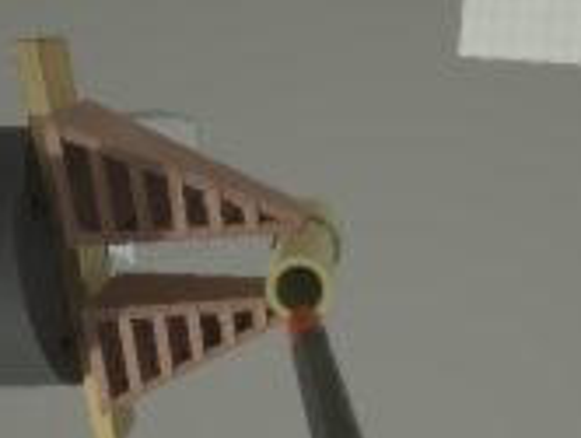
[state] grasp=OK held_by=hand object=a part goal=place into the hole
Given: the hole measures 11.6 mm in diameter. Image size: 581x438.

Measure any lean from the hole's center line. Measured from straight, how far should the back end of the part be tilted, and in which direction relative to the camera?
2°, away from the camera
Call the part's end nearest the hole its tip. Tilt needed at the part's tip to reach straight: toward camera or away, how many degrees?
Toward, 2°
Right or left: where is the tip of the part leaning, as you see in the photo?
left
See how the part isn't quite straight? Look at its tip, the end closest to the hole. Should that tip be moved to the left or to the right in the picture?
Right
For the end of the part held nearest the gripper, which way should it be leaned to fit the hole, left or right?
left
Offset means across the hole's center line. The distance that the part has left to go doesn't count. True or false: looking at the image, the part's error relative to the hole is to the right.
True
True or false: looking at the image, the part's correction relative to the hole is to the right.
False
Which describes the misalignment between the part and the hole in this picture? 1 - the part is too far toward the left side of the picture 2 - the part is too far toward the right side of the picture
2
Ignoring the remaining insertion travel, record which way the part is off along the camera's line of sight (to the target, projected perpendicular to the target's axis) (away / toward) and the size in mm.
Away, 4 mm
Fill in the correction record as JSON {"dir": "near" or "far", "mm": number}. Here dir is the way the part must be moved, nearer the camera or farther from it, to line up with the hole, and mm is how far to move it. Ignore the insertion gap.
{"dir": "near", "mm": 4}
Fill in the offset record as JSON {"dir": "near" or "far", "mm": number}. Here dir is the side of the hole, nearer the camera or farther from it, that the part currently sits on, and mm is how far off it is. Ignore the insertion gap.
{"dir": "far", "mm": 4}
